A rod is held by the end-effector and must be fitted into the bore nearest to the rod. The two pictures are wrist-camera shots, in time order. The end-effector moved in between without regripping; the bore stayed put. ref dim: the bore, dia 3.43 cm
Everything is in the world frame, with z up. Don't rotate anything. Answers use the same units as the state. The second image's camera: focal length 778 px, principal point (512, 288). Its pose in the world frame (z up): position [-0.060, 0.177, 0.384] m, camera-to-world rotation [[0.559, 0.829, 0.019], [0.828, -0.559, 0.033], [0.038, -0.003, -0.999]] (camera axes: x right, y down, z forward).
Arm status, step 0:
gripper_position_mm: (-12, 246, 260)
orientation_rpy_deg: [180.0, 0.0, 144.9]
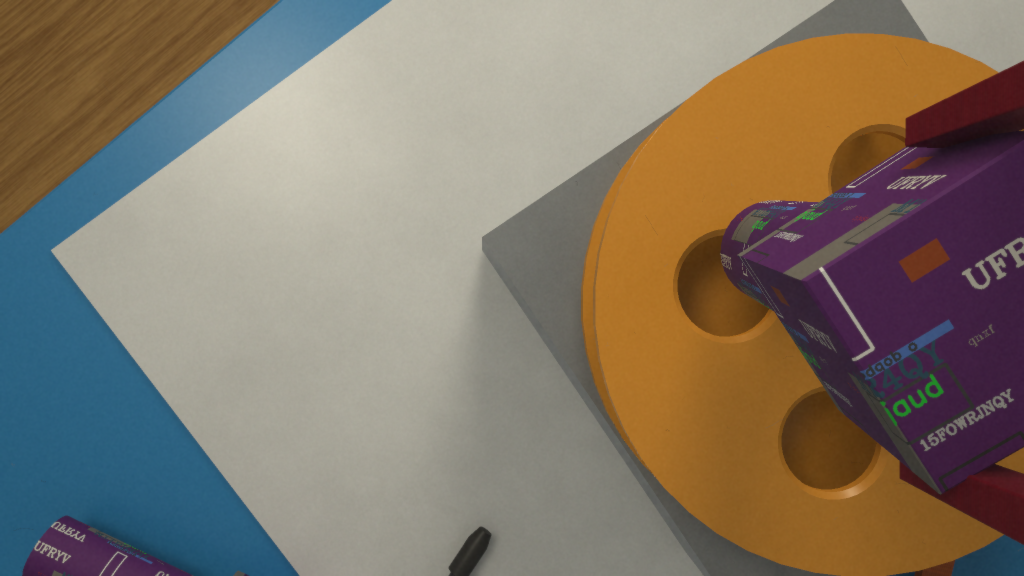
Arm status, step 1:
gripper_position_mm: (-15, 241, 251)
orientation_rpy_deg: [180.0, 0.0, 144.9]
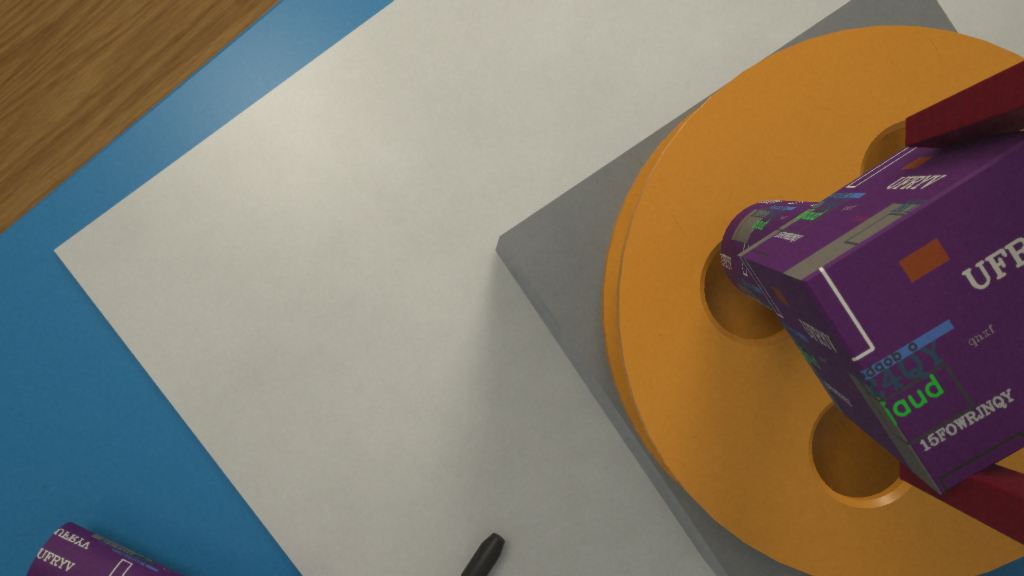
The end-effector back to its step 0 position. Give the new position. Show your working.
Now at (-15, 241, 251)
Move by (3, 5, 9)
x: -15 + 3 = -12
y: 241 + 5 = 246
z: 251 + 9 = 260
Answer: (-12, 246, 260)
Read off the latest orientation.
[180.0, 0.0, 144.9]
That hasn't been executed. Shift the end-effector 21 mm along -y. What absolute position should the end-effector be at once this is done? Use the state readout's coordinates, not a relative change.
(-15, 220, 251)
